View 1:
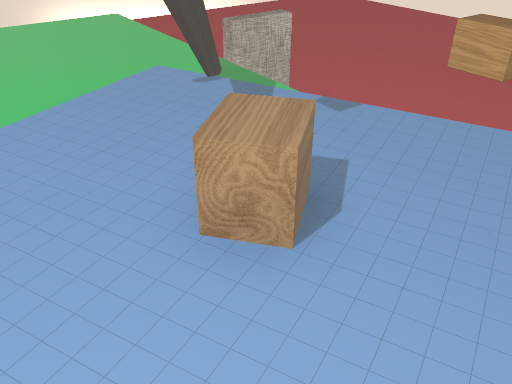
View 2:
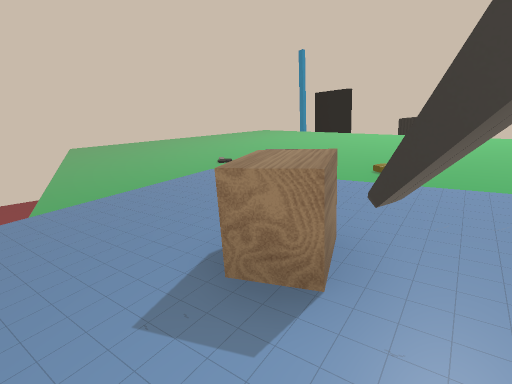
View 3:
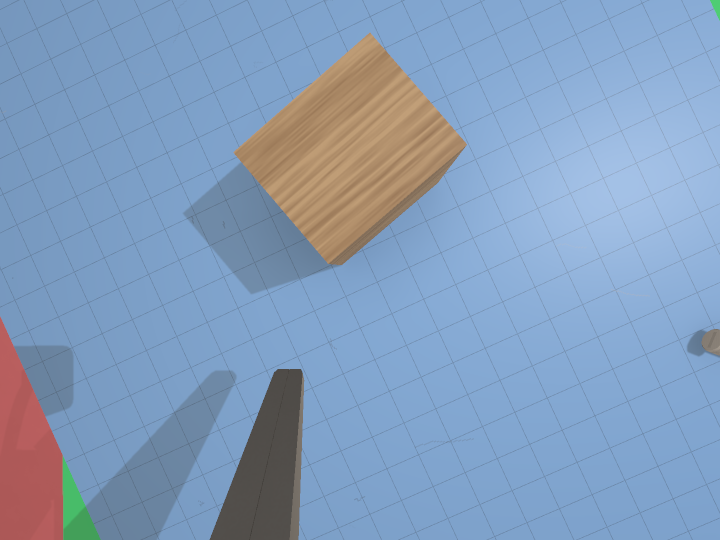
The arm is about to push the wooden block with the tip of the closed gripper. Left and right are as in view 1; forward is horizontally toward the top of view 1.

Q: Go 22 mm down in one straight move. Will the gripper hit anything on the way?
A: No
